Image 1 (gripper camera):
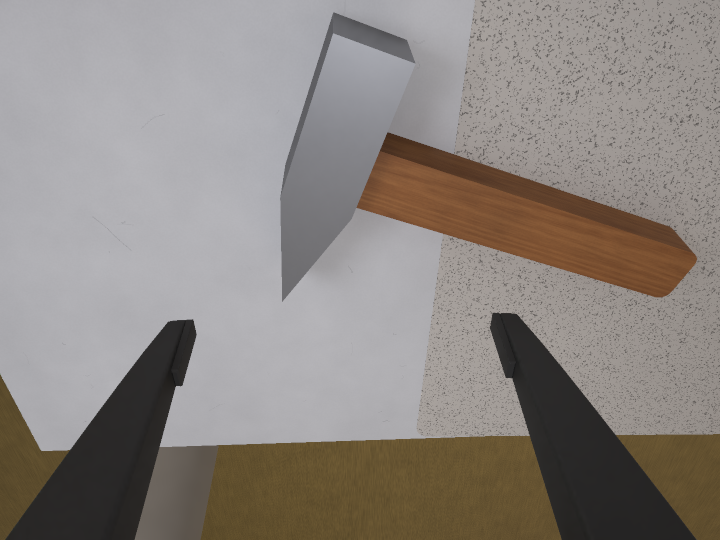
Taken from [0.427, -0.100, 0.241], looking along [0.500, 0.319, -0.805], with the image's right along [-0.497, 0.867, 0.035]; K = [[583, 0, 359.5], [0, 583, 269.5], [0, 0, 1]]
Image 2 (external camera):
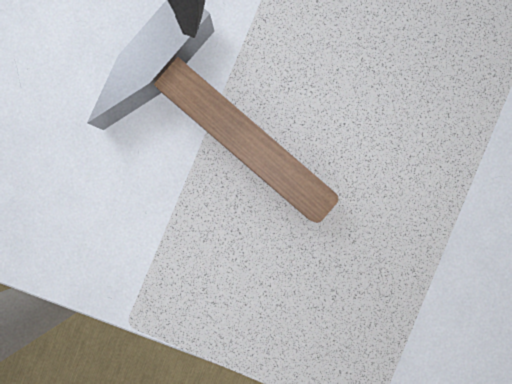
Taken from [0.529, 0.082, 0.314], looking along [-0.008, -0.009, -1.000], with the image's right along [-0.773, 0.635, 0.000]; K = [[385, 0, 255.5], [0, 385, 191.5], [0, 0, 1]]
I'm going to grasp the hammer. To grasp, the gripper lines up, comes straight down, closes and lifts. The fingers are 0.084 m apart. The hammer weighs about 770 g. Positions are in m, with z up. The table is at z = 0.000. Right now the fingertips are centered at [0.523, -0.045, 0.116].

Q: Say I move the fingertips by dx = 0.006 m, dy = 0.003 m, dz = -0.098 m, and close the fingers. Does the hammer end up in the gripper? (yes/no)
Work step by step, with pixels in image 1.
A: Open fingertips: [242, 184] and [438, 181]
Their height above the table: 0.018 m
Way in: a finger hits the hammer at [441, 192].
Answer: no

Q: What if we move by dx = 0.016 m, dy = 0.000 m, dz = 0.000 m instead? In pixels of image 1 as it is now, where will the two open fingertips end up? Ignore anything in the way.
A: [176, 361] and [458, 354]

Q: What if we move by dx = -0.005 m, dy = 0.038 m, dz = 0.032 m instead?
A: [318, 448] and [643, 439]
